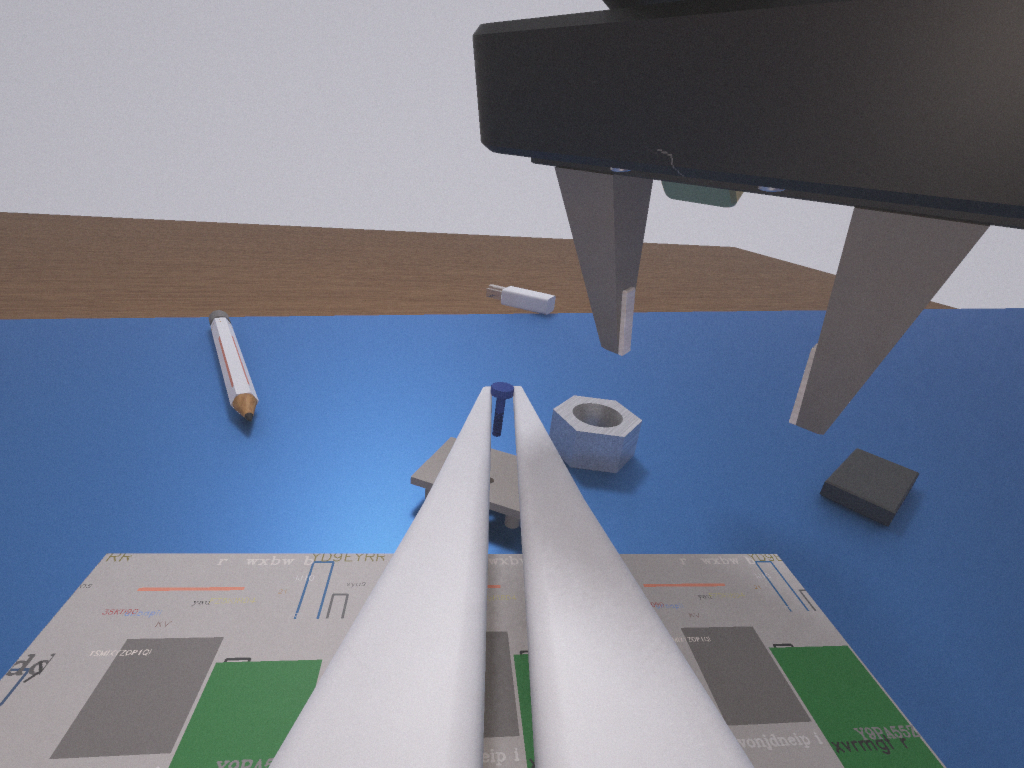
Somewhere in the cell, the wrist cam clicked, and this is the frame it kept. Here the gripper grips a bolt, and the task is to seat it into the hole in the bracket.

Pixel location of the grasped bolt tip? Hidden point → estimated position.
(496, 434)

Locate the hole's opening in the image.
(488, 480)

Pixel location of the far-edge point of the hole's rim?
(489, 477)

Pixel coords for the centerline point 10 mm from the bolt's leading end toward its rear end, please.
(500, 407)

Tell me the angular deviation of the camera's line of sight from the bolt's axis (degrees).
60

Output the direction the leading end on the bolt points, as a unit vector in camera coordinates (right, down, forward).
[-0.13, 0.90, 0.41]

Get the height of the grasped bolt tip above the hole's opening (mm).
18.6

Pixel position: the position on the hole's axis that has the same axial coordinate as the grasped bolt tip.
(493, 432)

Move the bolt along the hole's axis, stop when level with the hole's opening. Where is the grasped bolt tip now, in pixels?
(491, 482)

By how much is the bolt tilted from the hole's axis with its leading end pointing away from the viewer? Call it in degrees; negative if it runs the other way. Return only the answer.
0

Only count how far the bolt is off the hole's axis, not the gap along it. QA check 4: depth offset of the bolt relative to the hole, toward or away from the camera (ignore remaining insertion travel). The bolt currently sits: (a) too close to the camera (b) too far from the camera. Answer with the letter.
a
